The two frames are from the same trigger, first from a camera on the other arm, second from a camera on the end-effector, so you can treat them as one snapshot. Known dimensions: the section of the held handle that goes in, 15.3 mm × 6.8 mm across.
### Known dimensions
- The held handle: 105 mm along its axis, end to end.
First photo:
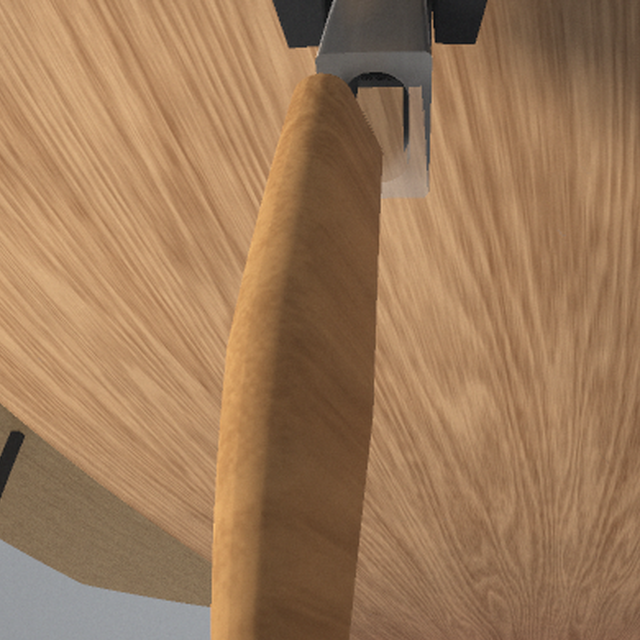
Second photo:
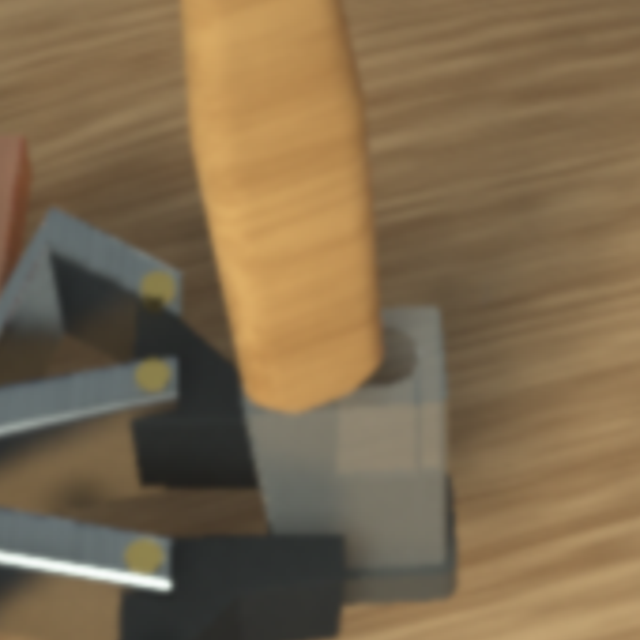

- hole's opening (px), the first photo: (376, 130)
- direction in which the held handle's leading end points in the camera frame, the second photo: [0.11, 0.43, 0.90]
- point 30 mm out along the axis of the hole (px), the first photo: (366, 311)
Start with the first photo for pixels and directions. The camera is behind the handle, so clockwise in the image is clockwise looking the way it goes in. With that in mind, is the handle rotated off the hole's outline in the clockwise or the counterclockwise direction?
It's rotated off in the counterclockwise direction.
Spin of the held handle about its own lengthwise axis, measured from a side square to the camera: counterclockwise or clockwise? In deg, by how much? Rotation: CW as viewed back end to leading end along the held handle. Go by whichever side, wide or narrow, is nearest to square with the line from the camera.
33° counterclockwise
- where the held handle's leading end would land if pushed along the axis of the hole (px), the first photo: (341, 111)
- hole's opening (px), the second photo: (343, 358)
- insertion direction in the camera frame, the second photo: [0.11, 0.43, 0.90]
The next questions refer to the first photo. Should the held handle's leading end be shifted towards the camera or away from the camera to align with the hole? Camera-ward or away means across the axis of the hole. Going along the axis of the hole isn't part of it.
away
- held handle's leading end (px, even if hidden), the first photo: (341, 111)
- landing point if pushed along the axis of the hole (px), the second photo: (316, 390)
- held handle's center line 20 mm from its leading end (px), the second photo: (299, 267)
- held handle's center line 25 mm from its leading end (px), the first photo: (321, 249)
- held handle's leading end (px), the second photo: (316, 389)
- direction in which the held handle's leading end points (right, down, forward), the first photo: [-0.01, -0.84, 0.55]
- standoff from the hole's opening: 0.1 mm
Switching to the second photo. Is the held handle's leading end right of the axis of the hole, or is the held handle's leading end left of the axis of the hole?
left
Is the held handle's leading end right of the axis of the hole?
no
